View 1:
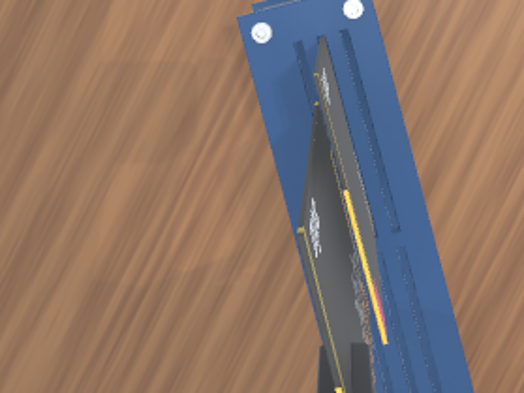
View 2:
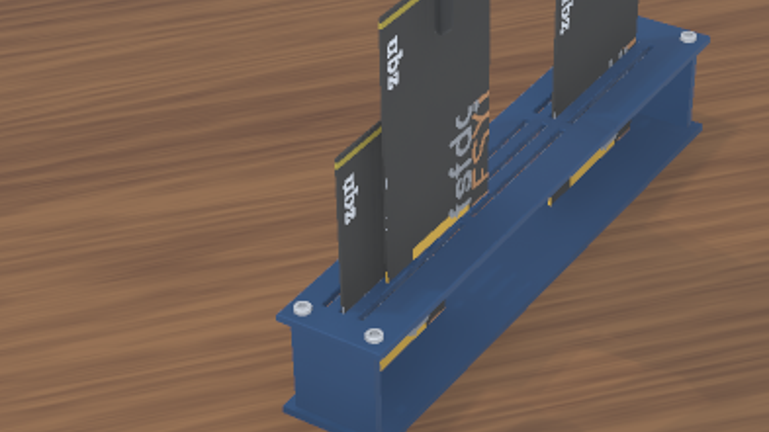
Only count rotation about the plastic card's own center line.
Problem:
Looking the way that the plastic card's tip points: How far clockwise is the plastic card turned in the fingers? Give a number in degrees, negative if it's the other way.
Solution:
-13
